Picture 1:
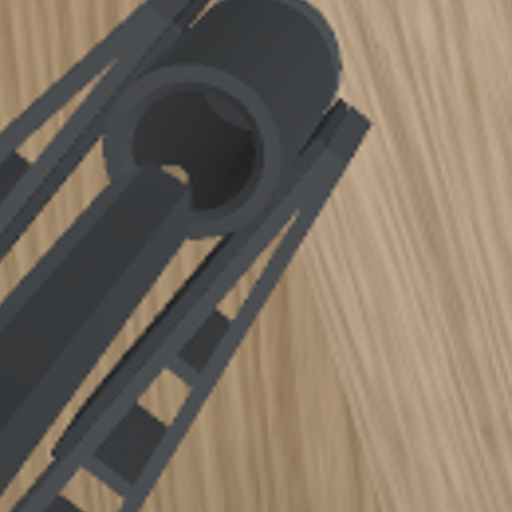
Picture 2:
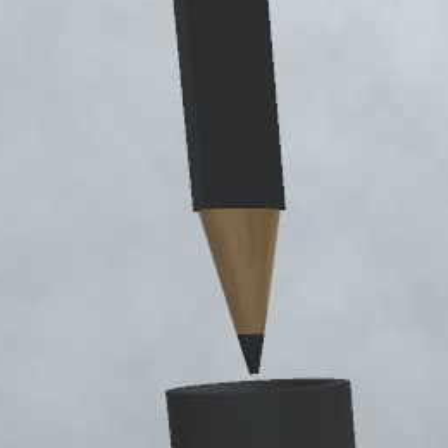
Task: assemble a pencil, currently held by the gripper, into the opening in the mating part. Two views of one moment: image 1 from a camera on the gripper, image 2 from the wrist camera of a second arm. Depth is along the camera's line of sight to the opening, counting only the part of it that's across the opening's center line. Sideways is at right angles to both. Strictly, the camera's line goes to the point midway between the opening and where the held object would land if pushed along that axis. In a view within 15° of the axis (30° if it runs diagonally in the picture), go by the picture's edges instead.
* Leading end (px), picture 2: (254, 373)
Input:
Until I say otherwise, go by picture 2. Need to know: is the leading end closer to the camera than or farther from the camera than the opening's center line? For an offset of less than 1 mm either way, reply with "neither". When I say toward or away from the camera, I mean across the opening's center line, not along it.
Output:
Closer
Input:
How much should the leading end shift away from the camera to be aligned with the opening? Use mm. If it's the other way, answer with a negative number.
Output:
1.3
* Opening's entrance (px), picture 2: (260, 385)
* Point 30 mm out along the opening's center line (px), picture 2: (226, 13)
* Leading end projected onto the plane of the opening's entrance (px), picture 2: (255, 387)
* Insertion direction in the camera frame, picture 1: [0.01, -0.29, 0.96]
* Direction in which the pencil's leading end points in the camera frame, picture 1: [0.01, -0.29, 0.96]
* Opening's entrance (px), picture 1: (192, 152)
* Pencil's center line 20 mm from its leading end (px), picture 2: (232, 125)
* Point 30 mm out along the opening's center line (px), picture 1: (117, 244)
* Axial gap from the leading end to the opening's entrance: 1.1 mm
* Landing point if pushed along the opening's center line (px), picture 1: (183, 166)
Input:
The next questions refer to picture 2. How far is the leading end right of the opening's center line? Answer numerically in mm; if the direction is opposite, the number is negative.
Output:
-0.4
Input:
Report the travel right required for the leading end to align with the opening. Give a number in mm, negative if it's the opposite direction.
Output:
0.4
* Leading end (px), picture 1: (181, 169)
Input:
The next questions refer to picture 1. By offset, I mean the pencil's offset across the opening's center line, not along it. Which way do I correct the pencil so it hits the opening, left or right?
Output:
right
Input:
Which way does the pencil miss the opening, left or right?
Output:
left
